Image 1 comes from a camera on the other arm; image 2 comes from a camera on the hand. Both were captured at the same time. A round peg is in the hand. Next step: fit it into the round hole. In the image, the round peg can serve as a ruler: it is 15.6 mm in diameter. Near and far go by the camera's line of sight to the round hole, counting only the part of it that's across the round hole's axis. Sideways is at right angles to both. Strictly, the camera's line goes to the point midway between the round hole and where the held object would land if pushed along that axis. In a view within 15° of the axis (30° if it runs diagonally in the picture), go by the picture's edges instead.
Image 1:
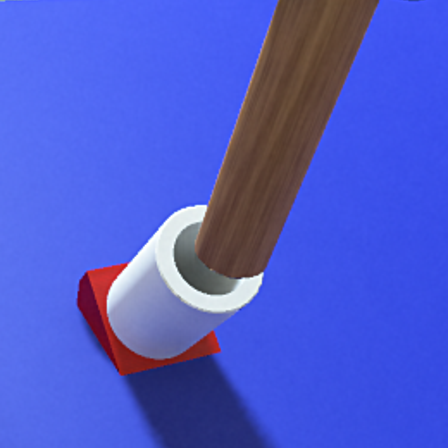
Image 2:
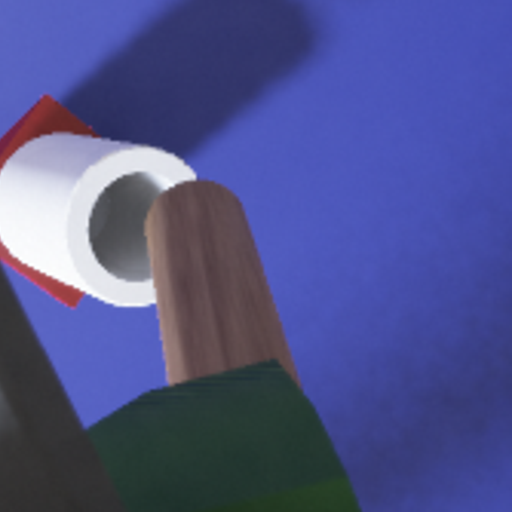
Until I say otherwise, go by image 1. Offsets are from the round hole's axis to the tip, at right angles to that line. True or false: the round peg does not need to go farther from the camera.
False

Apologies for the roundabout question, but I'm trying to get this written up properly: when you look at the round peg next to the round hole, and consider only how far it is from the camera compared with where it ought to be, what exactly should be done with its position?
Move it farther from the camera

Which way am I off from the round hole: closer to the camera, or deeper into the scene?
Closer to the camera.

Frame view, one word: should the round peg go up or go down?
up

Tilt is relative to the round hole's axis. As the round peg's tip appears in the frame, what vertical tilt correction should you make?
Tip tilted up

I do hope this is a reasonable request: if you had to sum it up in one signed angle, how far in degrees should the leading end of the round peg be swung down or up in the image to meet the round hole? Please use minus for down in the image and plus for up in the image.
+22°

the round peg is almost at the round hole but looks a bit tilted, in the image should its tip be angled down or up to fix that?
its tip should be angled up.
